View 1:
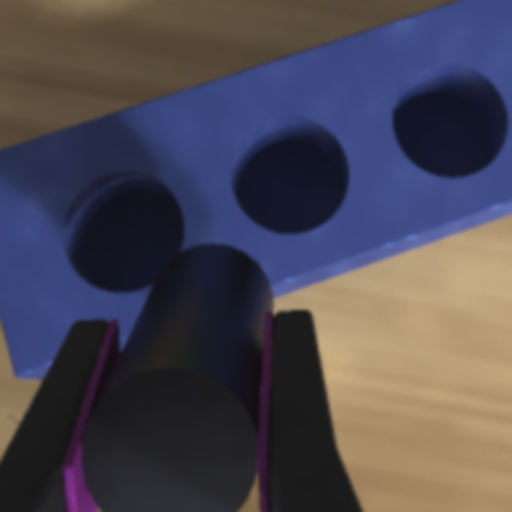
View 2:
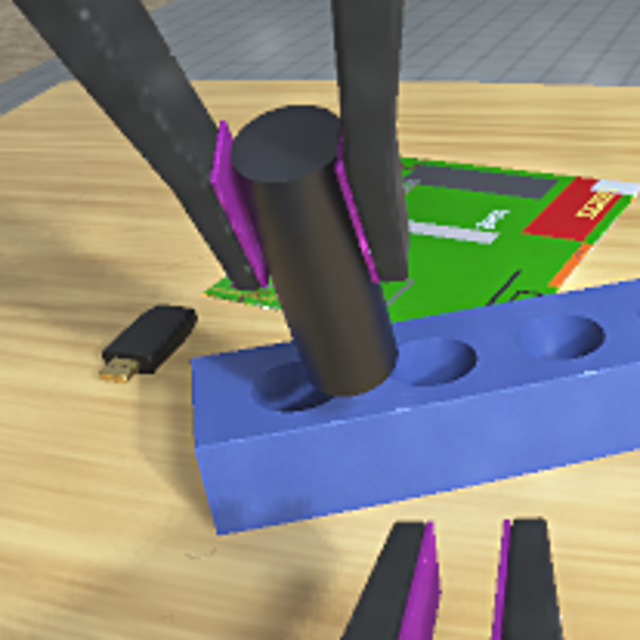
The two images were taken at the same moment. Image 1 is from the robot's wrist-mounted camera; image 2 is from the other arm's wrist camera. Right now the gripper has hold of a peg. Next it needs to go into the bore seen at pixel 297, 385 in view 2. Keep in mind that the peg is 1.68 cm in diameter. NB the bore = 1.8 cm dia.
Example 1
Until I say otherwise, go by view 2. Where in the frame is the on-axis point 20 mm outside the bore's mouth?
[281, 292]

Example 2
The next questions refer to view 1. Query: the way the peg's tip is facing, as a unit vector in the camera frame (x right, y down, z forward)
[-0.02, -0.04, 1.00]

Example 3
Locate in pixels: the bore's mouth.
[123, 231]

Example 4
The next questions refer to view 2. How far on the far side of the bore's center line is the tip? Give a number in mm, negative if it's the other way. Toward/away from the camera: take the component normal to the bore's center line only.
-15.3

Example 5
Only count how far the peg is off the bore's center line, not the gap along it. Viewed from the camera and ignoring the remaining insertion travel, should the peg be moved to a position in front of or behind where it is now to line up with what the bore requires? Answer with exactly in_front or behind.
behind

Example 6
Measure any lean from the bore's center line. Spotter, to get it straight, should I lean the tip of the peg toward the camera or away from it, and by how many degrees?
Toward the camera, 20°

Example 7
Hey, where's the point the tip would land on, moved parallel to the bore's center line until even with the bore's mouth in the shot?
[360, 420]

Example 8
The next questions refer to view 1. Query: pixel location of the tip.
[212, 304]

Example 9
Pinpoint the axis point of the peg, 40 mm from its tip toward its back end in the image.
[180, 419]

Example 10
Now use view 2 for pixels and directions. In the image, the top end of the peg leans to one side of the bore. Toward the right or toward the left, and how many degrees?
Toward the left, 6°

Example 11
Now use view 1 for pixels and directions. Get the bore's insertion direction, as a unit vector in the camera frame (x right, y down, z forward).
[-0.03, 0.31, 0.95]

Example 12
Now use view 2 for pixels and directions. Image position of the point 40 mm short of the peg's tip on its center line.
[300, 187]

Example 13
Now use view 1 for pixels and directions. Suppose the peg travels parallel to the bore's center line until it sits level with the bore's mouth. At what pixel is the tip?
[218, 311]

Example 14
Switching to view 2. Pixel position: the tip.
[350, 357]

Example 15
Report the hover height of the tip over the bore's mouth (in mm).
13.2 mm

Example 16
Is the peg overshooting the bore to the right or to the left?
right

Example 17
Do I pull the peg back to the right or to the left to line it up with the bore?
left

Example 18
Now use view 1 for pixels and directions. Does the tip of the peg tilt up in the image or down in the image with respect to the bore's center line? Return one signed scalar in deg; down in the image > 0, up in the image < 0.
-21

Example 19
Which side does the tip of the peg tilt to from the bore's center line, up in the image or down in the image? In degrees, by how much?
Up, 21 deg
